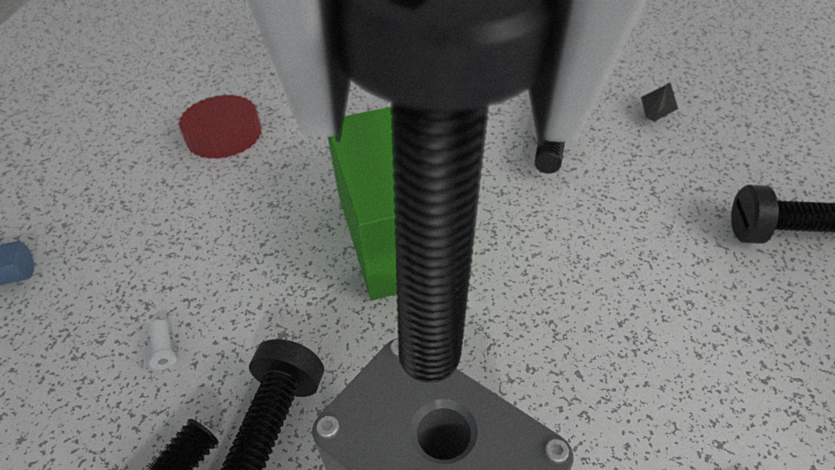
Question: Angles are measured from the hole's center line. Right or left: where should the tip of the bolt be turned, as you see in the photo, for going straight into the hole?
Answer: right
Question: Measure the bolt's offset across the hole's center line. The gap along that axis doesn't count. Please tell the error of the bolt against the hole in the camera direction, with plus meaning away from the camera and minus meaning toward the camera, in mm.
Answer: +2.2 mm
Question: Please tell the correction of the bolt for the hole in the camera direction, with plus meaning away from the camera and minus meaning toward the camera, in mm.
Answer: -2.2 mm
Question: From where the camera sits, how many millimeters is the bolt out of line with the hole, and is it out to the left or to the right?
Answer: 3.3 mm, to the left
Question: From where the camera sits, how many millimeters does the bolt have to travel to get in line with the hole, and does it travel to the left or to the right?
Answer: 3.3 mm, to the right
